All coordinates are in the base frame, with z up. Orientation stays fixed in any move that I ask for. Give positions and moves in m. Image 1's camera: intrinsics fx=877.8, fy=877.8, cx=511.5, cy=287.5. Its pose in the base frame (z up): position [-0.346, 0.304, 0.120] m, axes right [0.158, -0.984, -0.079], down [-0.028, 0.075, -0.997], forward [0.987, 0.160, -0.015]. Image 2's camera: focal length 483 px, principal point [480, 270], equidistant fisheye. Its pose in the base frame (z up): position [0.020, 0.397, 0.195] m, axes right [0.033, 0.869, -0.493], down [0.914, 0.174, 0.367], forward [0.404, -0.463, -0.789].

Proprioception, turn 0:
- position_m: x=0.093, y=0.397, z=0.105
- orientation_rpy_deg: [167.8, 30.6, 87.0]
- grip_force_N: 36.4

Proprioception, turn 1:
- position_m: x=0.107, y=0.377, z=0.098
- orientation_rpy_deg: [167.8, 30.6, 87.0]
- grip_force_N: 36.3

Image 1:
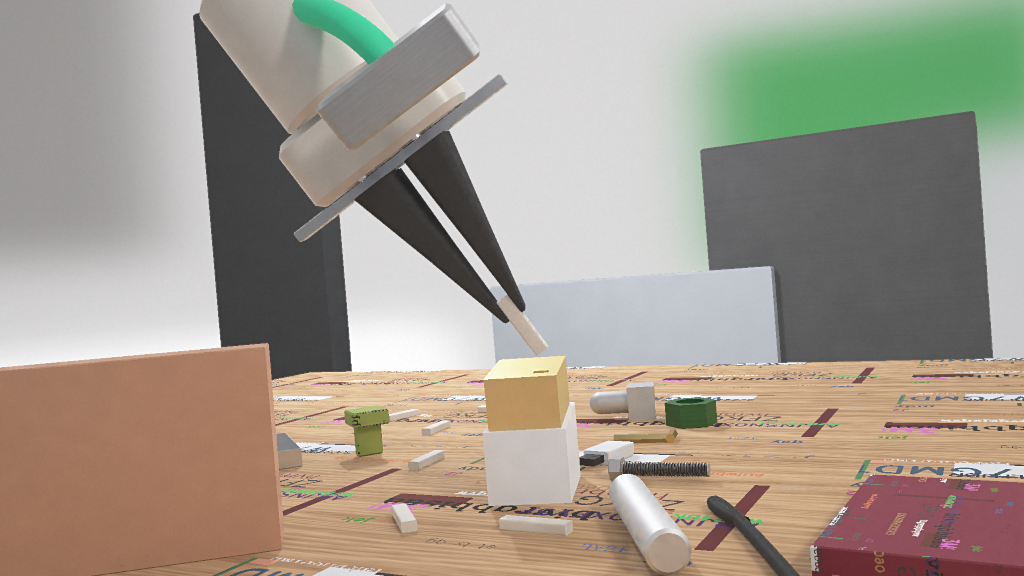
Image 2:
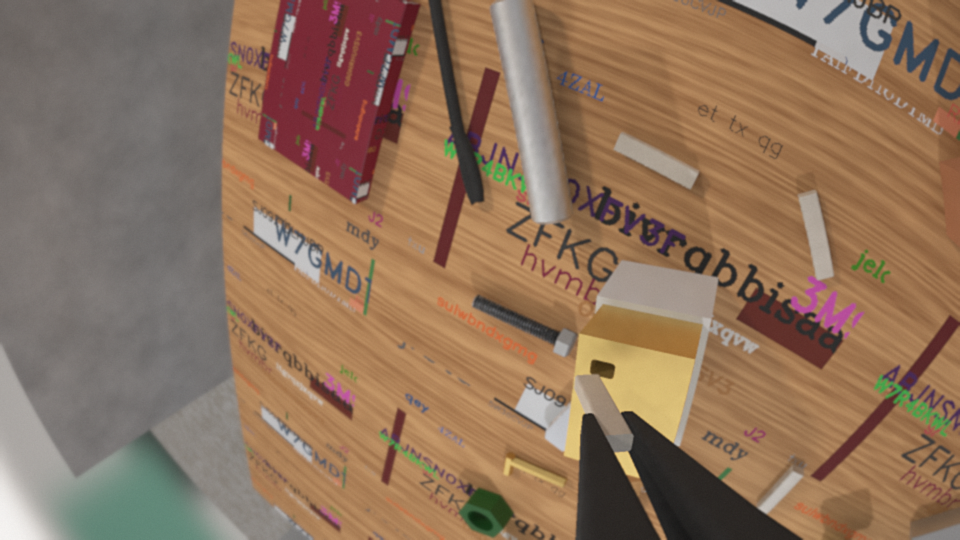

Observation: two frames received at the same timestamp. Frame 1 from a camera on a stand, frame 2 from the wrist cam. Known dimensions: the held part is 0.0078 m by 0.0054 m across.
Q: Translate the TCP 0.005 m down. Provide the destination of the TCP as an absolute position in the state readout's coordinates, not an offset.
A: x=0.107, y=0.377, z=0.093
